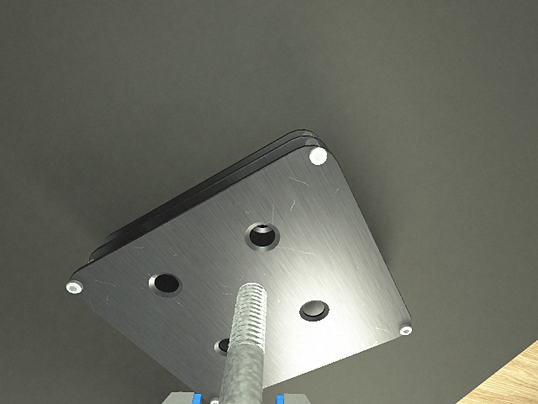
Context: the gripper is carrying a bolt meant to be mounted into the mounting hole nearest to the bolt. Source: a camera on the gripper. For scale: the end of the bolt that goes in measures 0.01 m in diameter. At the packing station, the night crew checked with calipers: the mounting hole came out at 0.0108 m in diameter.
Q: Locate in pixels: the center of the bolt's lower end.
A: [252, 292]

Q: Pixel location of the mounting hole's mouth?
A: [262, 237]

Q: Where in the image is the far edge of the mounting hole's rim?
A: [261, 248]

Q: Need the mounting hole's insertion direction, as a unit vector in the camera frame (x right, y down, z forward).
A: [-0.04, -0.45, 0.89]

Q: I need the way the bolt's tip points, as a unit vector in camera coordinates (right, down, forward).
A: [-0.01, -0.42, 0.91]

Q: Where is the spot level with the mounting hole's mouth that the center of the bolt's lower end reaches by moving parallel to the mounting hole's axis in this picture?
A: [254, 249]

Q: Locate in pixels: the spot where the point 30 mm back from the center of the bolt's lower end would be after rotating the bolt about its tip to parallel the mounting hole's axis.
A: [247, 384]

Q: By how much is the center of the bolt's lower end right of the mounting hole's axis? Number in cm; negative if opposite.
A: -0.3

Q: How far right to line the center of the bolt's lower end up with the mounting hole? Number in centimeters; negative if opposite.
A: 0.3

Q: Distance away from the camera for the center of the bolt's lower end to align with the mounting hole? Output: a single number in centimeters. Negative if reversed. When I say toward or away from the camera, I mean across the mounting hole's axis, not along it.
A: -0.6

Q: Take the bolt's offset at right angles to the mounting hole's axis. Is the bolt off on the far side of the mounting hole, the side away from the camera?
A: Yes

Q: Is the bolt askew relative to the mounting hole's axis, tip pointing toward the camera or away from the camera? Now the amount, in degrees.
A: away, 2°

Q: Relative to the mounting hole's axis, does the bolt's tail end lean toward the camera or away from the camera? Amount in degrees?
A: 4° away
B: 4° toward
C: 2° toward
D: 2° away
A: C

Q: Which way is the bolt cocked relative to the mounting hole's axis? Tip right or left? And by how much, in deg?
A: right, 2°
